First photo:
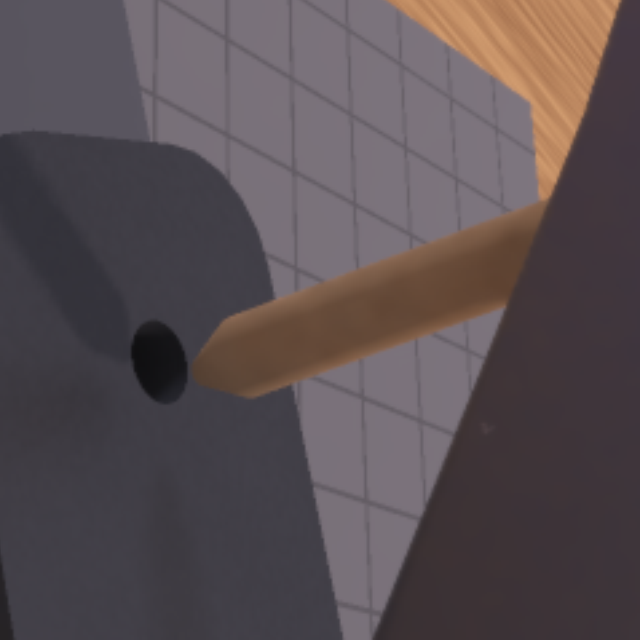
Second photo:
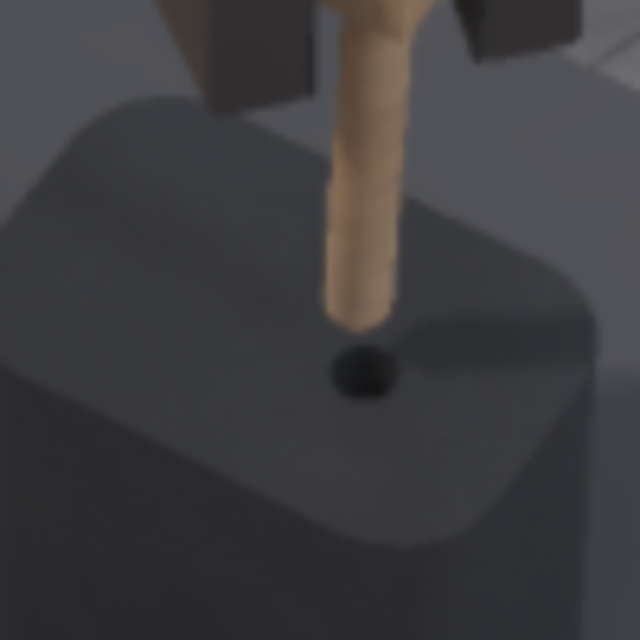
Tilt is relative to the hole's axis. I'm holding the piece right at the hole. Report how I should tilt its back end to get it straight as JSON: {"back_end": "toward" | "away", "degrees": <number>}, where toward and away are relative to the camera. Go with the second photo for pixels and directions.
{"back_end": "away", "degrees": 2.2}

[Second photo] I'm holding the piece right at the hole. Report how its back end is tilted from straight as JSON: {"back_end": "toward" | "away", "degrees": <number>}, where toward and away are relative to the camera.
{"back_end": "toward", "degrees": 2.2}

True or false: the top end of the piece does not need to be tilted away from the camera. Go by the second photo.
False

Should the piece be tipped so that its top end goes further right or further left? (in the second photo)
left

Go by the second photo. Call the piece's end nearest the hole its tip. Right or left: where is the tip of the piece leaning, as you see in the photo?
left

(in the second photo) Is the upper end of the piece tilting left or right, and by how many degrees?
Right, 1.7 degrees

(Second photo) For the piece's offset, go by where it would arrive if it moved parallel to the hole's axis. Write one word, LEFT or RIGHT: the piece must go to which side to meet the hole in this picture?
RIGHT

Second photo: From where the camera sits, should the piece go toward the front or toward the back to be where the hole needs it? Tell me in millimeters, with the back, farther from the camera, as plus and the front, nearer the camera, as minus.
-2 mm
